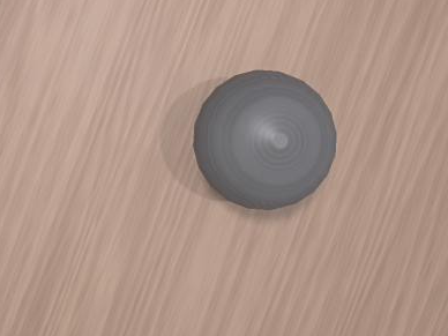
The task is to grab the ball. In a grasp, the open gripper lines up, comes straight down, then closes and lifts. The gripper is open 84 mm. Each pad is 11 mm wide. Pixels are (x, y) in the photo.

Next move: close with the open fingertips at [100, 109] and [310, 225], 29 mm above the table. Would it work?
No
